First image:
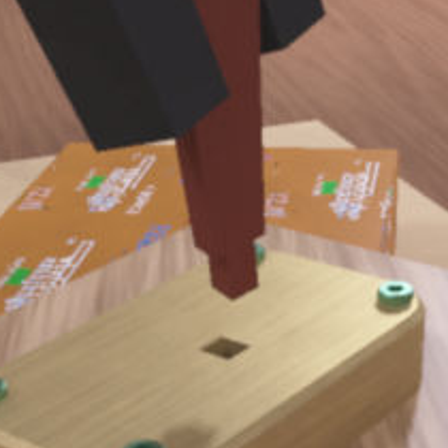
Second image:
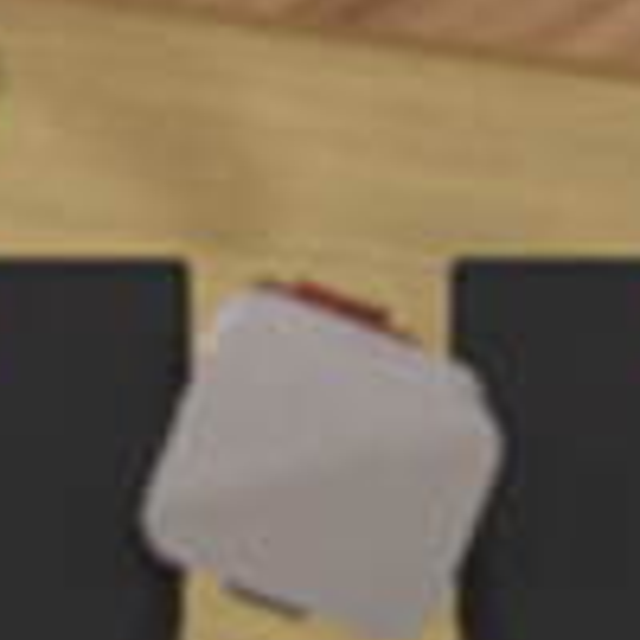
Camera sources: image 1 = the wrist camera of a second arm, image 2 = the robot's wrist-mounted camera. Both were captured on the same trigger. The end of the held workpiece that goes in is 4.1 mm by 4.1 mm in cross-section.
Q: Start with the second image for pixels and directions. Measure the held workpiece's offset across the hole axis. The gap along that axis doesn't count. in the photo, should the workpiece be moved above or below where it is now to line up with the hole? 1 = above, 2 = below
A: 2
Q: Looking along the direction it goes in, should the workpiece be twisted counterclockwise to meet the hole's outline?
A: Yes.
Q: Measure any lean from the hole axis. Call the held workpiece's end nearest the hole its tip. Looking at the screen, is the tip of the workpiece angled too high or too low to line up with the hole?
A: Too low
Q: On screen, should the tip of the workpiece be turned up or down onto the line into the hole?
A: up
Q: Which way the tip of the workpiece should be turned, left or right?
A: It should be turned to the right.
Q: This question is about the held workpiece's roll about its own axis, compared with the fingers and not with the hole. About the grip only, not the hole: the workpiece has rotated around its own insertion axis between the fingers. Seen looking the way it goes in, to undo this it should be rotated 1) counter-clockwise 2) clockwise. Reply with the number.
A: 1
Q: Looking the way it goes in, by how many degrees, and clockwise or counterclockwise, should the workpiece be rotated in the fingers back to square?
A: It should be rotated 21.4° counterclockwise back to square.
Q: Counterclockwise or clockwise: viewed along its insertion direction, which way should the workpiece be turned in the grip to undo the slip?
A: It should be turned counterclockwise in the grip.
